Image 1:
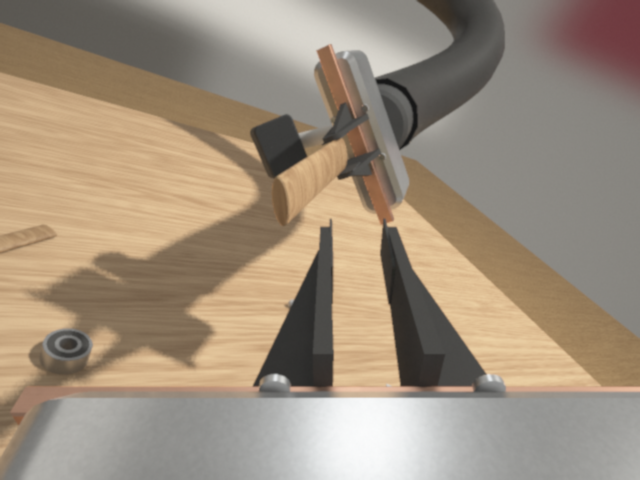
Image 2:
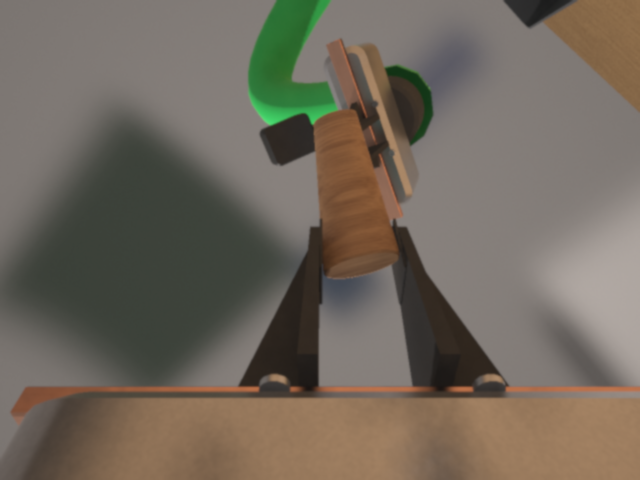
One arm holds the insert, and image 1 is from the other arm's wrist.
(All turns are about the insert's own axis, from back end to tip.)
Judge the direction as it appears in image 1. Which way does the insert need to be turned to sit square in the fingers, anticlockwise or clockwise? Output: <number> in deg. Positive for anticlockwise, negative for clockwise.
16
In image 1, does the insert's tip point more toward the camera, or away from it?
toward
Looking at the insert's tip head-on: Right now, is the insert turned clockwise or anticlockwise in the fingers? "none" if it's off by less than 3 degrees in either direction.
clockwise
